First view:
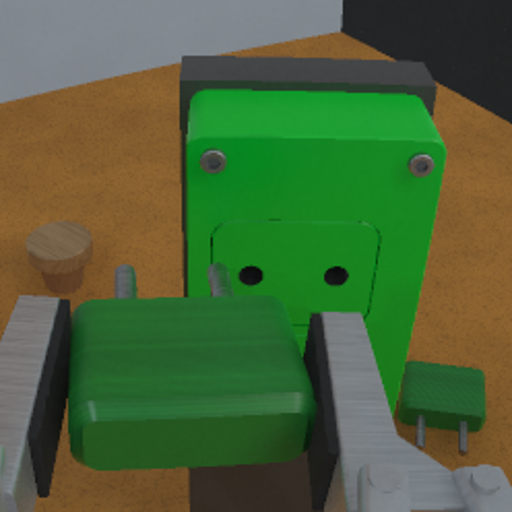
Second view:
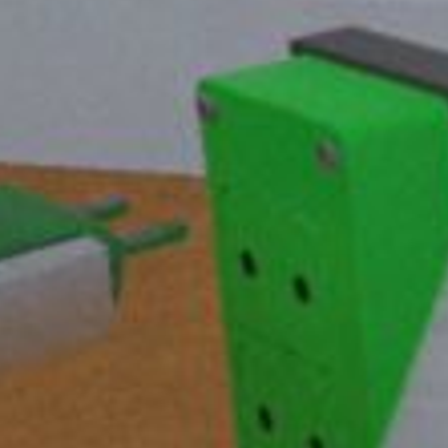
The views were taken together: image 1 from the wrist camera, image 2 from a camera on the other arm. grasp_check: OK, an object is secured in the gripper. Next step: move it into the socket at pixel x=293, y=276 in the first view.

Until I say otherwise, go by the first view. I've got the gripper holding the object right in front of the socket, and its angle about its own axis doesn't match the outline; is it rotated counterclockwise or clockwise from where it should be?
It's rotated 3° clockwise from where it should be.
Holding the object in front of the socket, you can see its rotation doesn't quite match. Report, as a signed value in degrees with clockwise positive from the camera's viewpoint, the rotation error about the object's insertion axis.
+3 degrees
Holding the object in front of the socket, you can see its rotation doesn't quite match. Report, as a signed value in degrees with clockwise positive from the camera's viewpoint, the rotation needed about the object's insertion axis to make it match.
-3 degrees
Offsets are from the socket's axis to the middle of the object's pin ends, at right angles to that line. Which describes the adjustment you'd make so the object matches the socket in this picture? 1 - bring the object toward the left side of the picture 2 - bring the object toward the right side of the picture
2
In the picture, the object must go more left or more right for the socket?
More right
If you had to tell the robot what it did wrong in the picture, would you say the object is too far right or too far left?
I'd say it's too far left.
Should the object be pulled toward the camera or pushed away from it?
pushed
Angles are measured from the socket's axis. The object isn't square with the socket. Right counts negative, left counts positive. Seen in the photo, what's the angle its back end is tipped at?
-8°
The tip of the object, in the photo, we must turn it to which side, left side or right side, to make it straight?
right
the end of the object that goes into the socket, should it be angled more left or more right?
right
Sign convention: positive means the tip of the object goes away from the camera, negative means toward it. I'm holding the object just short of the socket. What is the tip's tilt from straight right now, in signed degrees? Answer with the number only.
3
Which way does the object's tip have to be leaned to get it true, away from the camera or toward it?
Toward
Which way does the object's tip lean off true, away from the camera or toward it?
Away
